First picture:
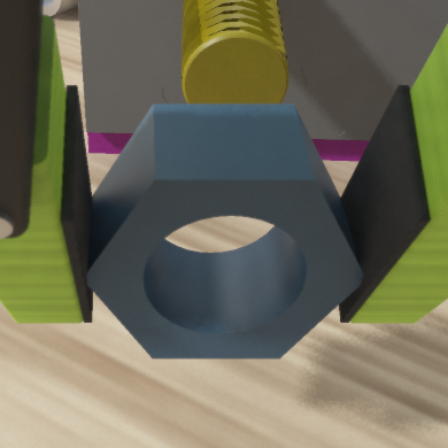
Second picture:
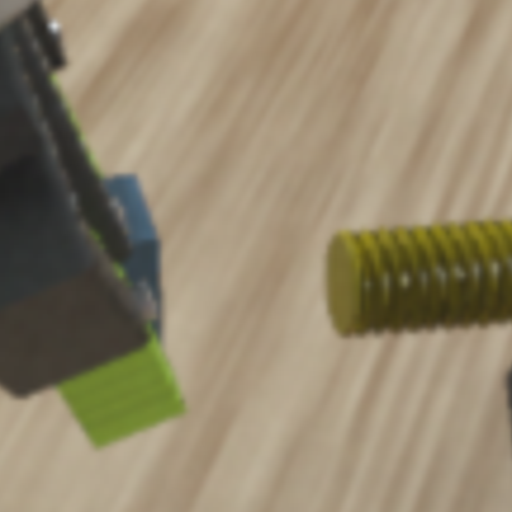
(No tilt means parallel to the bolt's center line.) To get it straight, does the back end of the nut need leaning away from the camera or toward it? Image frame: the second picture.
Away from the camera

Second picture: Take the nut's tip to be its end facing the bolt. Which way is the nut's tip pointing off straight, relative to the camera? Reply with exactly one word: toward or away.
away

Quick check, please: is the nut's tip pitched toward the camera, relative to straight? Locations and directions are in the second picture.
No

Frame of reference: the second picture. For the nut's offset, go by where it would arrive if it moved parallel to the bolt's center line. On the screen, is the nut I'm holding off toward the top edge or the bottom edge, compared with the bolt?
top

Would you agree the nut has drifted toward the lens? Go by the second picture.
No

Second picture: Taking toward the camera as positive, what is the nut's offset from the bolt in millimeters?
-1.8 mm
